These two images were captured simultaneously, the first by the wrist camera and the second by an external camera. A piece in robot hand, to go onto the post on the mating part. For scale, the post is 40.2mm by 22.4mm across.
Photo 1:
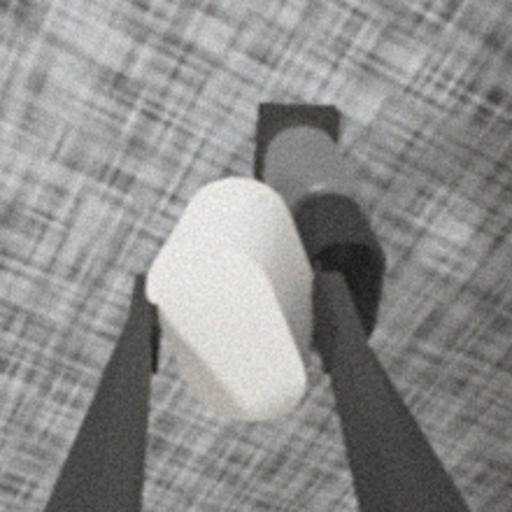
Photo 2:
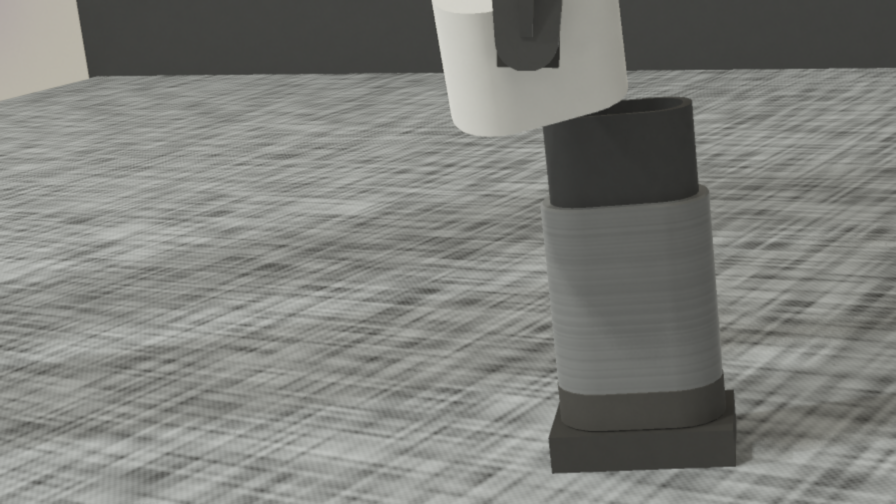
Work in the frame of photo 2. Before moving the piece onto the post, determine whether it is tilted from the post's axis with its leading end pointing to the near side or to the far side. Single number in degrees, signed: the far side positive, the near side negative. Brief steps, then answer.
If it were straight, the piece would be seen about 80° from end-on
It's seen about 66° from end-on
Its rear end leans 80 - 66 = 14° to the near side, so its leading end points to the far side
Final answer: 14

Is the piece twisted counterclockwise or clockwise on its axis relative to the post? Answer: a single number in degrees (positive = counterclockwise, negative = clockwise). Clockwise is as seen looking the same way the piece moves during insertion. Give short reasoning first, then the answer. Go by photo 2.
Across its leading end, its midline runs from (455, 126) to (622, 80)
Matched to the post, that would run from (452, 110) to (629, 95)
So it's rolled about 25° counterclockwise
Final answer: 25

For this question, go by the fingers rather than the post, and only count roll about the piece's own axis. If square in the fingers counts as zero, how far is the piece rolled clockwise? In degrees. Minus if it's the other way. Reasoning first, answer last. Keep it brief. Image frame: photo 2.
Across its leading end, its midline runs from (455, 126) to (622, 80)
Square in the fingers, that would run from (452, 112) to (629, 93)
So it's rolled about 23° counterclockwise
Final answer: -23

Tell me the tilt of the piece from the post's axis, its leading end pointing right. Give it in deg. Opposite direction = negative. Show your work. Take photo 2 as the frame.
Leading end at (540, 103)
10 mm back along its center line: (535, 66)
If it were straight, that would be at (536, 63)
The difference has a component of 1.3 px left
At about 4.0 px/mm, that's 1.3 / 4.0 = 0.3 mm
Its rear end leans asin(0.3 / 10) = 2° that way, so its leading end points right
Final answer: 2

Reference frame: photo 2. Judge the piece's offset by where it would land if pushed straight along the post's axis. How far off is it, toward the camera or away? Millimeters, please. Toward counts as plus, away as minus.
+25.1 mm

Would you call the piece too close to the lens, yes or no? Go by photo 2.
Yes
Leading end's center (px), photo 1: (252, 256)
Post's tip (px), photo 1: (341, 296)
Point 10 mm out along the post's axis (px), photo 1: (349, 318)
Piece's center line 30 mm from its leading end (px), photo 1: (228, 328)
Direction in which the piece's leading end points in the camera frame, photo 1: [0.25, -0.33, 0.91]
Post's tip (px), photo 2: (616, 107)
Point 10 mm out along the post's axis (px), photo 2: (613, 70)
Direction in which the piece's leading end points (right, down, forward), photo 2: [0.15, 0.86, 0.48]
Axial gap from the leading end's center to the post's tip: 7.4 mm
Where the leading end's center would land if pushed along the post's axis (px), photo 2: (542, 131)
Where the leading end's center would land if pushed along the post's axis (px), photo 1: (249, 241)

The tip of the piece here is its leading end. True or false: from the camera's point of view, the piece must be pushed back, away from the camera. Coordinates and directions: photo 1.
True
